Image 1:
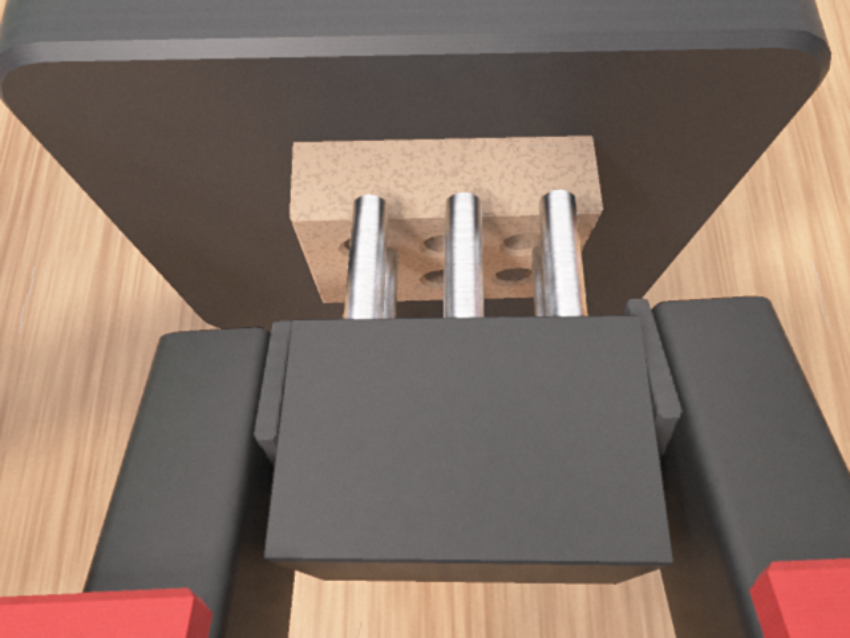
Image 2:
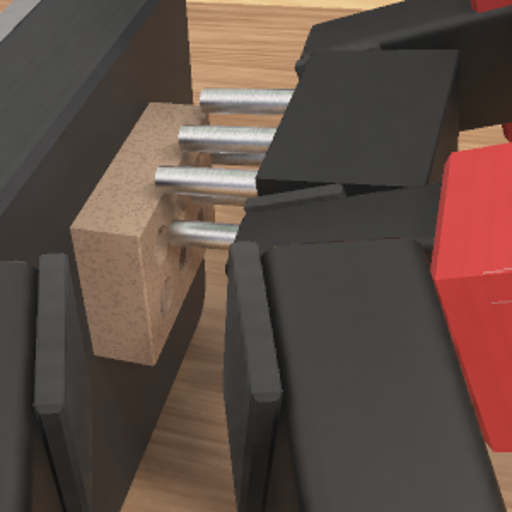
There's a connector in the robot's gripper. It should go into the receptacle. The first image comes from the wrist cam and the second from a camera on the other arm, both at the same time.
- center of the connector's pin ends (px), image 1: (463, 229)
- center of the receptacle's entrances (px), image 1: (443, 264)
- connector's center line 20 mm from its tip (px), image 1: (464, 365)
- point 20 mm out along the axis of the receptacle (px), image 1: (449, 387)
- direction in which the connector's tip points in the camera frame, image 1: [0.02, -0.90, 0.43]
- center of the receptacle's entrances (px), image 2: (183, 232)
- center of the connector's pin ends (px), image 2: (189, 165)
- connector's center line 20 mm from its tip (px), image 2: (296, 170)
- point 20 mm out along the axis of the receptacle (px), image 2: (286, 245)
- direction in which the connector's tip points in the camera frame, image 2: [-0.89, -0.09, 0.44]
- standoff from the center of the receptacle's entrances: 1.5 mm
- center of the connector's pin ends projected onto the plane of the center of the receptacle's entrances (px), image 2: (181, 164)
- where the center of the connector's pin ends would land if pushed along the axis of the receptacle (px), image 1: (463, 219)
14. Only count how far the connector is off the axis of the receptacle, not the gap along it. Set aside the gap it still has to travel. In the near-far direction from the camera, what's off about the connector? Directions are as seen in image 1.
It's too near the camera.
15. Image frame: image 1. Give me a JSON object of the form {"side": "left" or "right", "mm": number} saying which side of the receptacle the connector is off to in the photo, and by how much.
{"side": "right", "mm": 3.2}
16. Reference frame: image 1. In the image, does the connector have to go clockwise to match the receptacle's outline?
Yes.
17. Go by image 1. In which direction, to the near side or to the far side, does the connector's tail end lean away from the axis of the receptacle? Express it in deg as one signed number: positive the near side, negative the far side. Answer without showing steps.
5.6
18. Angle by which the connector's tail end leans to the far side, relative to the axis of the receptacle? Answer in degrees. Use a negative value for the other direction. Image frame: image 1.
-5.6
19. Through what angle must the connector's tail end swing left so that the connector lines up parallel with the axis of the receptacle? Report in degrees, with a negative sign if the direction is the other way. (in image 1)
-2.5
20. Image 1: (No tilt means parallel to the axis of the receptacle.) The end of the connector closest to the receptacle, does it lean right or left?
It leans right.
